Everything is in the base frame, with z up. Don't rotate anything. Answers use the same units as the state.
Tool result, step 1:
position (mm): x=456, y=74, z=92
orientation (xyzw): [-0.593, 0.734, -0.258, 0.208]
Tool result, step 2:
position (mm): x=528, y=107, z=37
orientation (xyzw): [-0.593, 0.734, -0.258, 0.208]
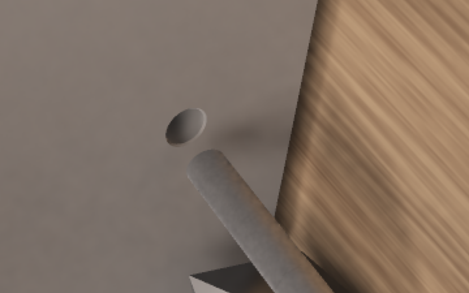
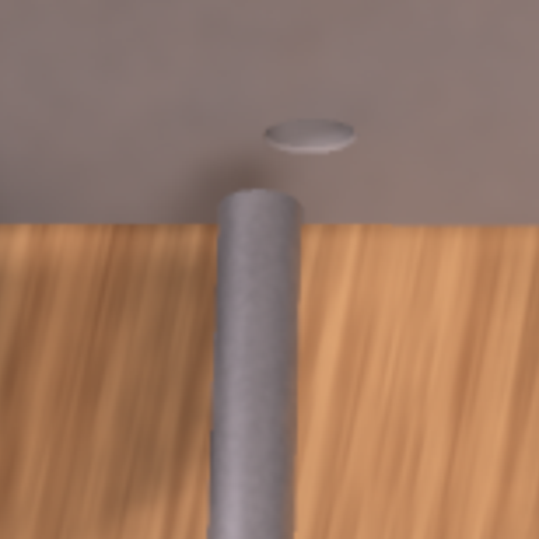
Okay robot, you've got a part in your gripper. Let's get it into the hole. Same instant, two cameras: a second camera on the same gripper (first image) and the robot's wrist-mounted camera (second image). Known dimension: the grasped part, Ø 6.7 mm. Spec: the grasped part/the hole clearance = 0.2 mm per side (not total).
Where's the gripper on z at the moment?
37 mm
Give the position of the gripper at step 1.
x=456, y=74, z=92
